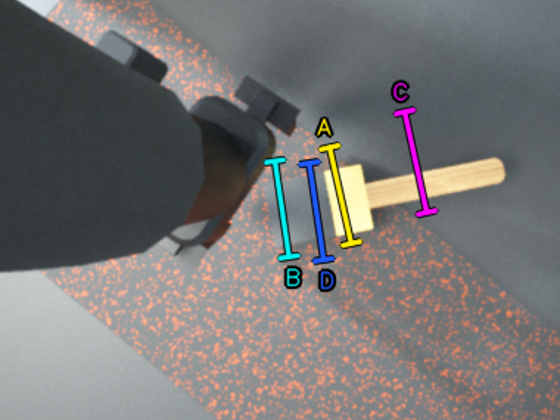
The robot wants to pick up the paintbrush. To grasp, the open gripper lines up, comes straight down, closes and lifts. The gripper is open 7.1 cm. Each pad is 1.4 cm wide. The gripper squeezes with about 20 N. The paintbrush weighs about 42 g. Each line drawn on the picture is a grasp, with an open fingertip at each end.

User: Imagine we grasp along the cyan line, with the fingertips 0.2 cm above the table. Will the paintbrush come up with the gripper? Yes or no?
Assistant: Yes
